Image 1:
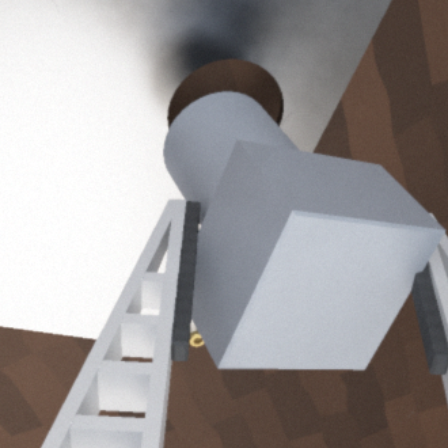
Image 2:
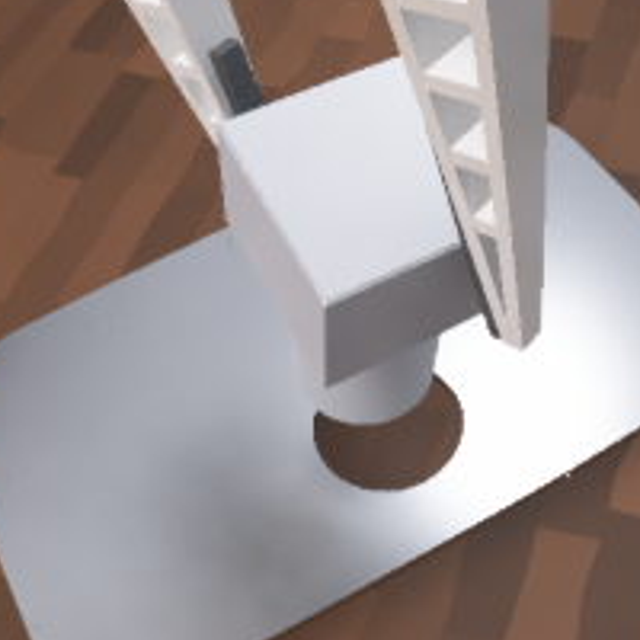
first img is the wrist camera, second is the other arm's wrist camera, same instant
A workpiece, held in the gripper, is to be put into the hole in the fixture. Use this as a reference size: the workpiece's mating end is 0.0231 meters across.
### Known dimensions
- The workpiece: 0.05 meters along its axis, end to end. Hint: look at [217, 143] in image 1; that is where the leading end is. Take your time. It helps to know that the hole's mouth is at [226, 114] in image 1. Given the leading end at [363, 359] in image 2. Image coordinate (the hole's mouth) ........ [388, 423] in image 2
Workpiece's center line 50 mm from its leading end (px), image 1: [332, 298]
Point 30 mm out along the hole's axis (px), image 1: [259, 192]
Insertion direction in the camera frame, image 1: [-0.22, -0.61, 0.76]
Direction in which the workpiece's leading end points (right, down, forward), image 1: [-0.38, -0.58, 0.72]
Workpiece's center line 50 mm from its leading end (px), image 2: [377, 164]
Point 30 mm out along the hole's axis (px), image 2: [371, 319]
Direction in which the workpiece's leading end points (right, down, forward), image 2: [-0.12, 0.52, 0.84]
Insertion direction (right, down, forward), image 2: [0.02, 0.61, 0.80]
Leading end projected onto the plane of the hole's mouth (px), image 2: [371, 404]
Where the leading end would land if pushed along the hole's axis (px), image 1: [204, 110]

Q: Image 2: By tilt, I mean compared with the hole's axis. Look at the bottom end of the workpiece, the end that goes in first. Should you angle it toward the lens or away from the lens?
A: toward

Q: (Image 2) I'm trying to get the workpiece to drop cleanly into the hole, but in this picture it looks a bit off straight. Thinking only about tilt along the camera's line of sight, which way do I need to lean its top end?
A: Away from the camera

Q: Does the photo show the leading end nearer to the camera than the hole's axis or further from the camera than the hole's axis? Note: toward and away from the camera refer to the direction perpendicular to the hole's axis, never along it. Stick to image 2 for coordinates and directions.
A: Further

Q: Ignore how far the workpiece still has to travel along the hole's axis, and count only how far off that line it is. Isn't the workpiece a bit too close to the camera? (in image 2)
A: No

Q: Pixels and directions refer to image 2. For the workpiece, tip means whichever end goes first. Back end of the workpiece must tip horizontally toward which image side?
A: Left

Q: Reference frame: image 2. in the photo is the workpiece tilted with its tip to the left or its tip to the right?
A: left
